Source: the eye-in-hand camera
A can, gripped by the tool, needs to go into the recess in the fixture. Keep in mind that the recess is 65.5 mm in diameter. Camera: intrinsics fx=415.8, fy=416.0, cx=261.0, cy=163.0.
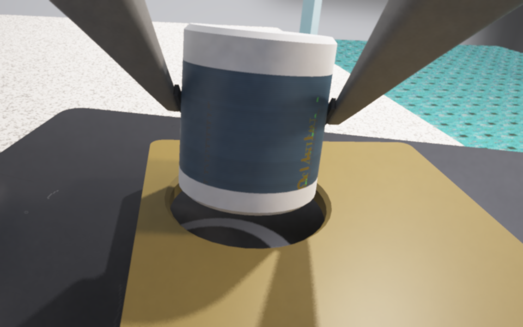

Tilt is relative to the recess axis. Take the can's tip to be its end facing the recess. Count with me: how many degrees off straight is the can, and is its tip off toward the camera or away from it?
8.1 degrees, toward the camera.
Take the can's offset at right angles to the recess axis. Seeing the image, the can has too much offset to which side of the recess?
The left
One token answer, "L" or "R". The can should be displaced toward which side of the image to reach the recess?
R
